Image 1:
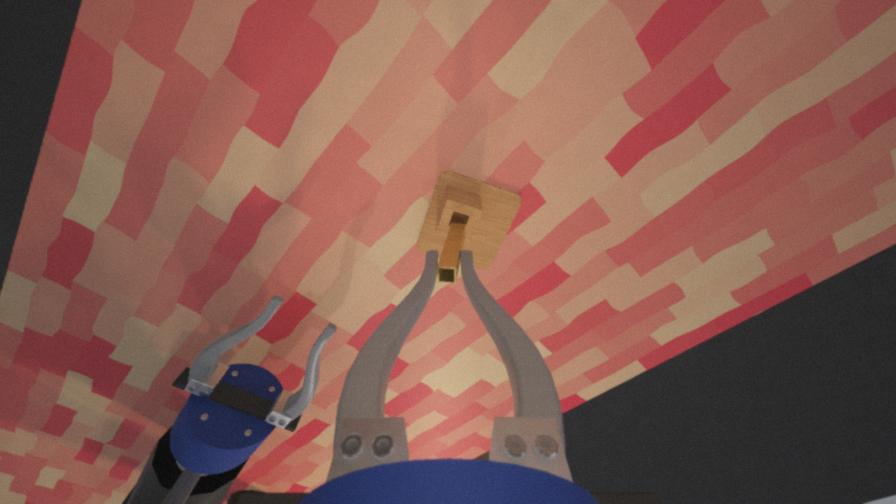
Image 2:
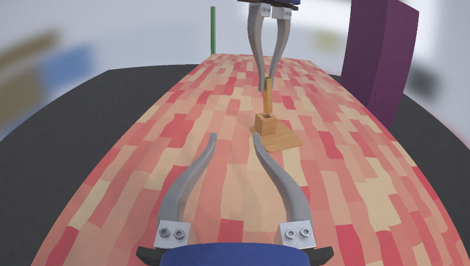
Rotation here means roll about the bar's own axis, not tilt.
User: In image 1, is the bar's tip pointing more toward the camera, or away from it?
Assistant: Away
